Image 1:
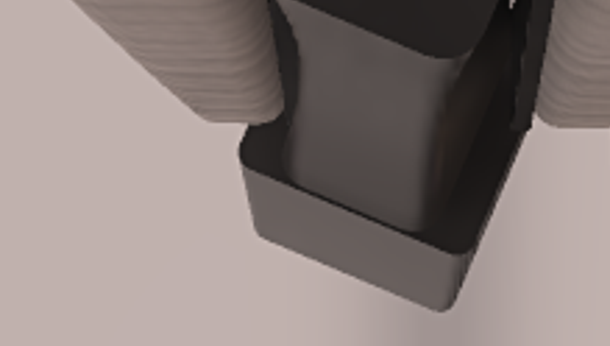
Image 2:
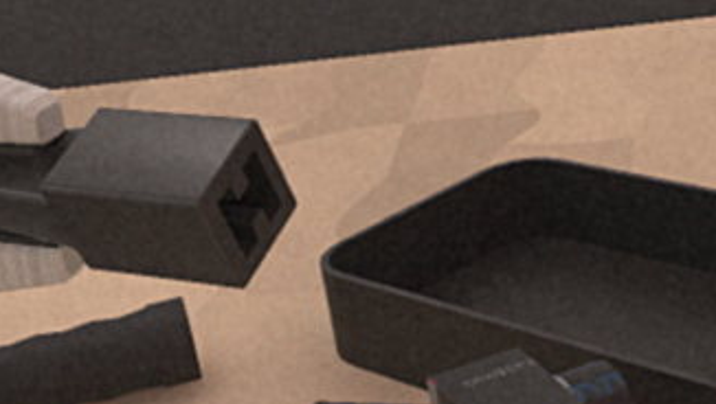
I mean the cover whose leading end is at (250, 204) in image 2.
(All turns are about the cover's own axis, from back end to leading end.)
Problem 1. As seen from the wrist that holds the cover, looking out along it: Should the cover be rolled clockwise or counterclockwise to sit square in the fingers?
counterclockwise
